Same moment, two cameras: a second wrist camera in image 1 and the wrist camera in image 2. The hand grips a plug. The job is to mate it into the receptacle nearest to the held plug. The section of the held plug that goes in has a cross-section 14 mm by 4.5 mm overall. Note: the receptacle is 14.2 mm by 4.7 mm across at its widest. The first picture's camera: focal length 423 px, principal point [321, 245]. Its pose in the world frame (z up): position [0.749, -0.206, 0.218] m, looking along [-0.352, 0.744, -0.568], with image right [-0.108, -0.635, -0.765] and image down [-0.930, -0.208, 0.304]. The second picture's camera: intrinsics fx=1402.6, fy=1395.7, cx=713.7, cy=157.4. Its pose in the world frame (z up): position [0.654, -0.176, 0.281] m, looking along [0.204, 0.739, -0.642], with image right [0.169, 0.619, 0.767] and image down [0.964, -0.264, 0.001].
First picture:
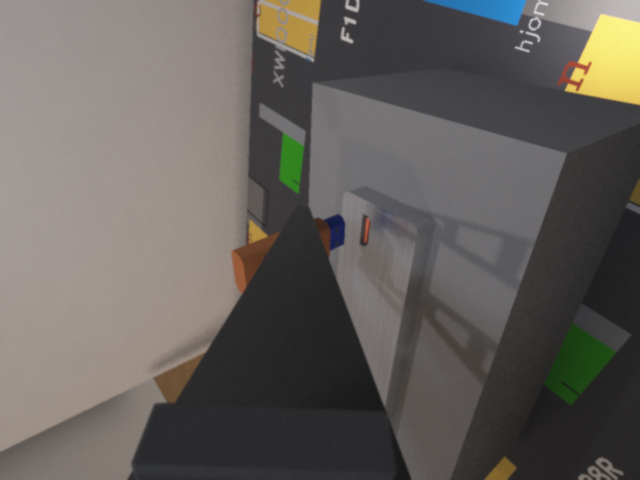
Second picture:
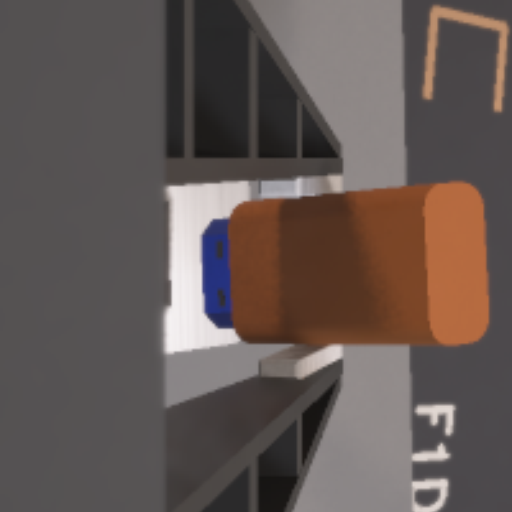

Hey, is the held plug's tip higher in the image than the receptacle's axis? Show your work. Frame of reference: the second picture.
Tip at [216, 273], receptacle at [153, 255]
Gap along the axis ≈ 10.4 mm
Pushed straight in, it lands at [174, 269]
Its miss has a component of 11.9 px toward the bottom of the picture
Scale that way ≈ 7.56 px/mm
Offset = 11.9 / 7.56 = 1.6 mm
Answer: no
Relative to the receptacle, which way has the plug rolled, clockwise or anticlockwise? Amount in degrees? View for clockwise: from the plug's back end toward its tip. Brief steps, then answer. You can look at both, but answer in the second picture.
Across its tip, its midline runs from [214, 219] to [218, 327]
Matched to the receptacle, that would run from [212, 219] to [220, 327]
So it's rolled about 2° clockwise
Answer: 2° clockwise
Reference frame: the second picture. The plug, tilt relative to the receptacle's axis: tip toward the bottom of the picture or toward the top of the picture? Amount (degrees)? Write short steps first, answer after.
Tip at [216, 273]
30 mm back along its center line: [367, 267]
If it were straight, that would be at [357, 287]
The difference has a component of 21.5 px toward the top of the picture
At about 8.68 px/mm, that's 21.5 / 8.68 = 2.5 mm
Its back end leans asin(2.5 / 30) = 5° that way, so its tip points toward the bottom of the picture
Answer: 5° down
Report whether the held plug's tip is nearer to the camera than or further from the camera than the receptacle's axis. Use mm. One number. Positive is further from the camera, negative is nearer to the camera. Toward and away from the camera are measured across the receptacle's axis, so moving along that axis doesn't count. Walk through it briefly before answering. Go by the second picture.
The second picture: tip at [216, 273], receptacle at [153, 255]
The first picture: tip at [341, 231], receptacle at [365, 231]
Let g be the gap along the axis, d the offset away from the second picture's camera, and s the offset downward in the second picture
s ≈ 1.6 mm
In the second picture it looks 7.8 mm out along the axis: 0.48 g + 0.88 d - 0.01 s = 7.8
In the first picture it looks 8.4 mm out along the axis: 0.76 g + 0.42 d - 0.5 s = 8.4
Solving: g = 10.3 mm, d = 3.3 mm
Answer: +3.3
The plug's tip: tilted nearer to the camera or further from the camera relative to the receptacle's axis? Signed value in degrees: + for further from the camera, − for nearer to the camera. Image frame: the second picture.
-2
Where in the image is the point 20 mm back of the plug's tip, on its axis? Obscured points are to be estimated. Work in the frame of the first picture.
[299, 248]
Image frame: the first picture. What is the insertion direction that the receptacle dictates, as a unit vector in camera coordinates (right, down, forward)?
[0.77, -0.30, 0.57]
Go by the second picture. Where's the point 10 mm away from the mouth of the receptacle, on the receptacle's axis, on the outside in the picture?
[193, 258]
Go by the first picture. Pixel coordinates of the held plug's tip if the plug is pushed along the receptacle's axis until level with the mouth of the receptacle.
[360, 223]
